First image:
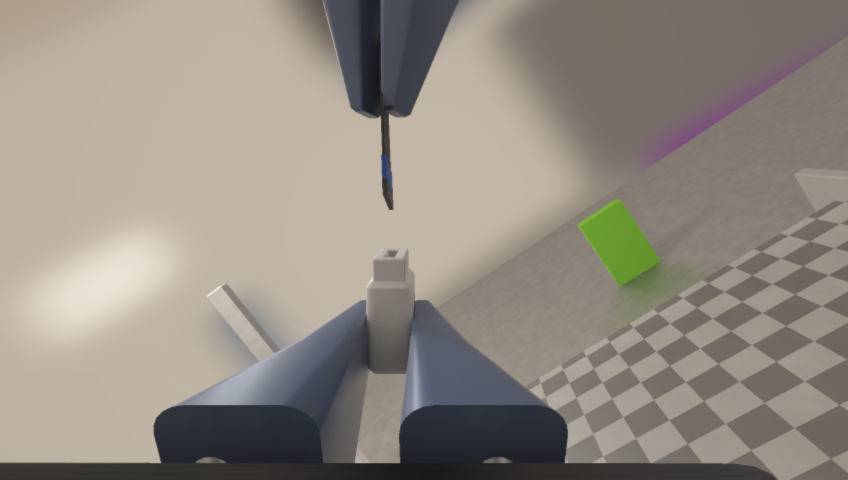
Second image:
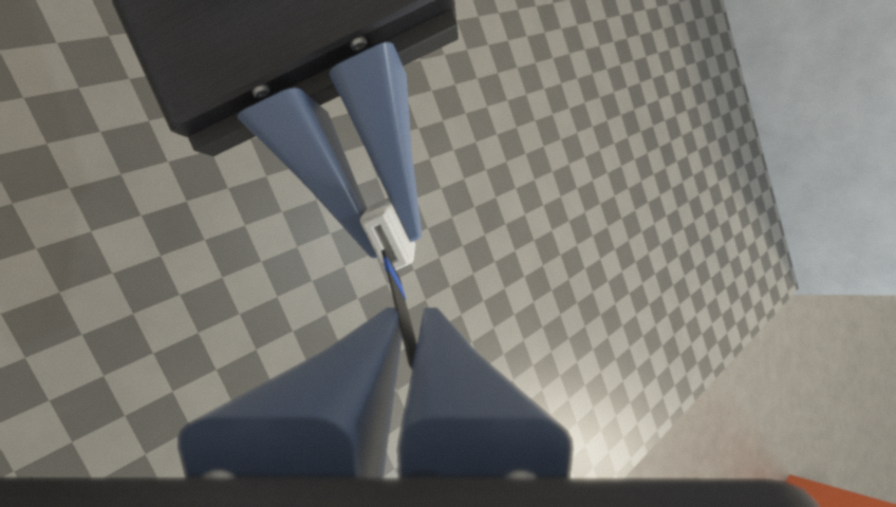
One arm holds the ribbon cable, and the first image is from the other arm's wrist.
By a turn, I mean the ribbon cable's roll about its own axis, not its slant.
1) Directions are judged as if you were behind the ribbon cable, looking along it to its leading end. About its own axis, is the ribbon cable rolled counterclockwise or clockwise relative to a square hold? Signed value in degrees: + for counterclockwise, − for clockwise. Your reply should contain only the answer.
19

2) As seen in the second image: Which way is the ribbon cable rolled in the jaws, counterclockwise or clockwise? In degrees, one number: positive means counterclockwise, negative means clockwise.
19
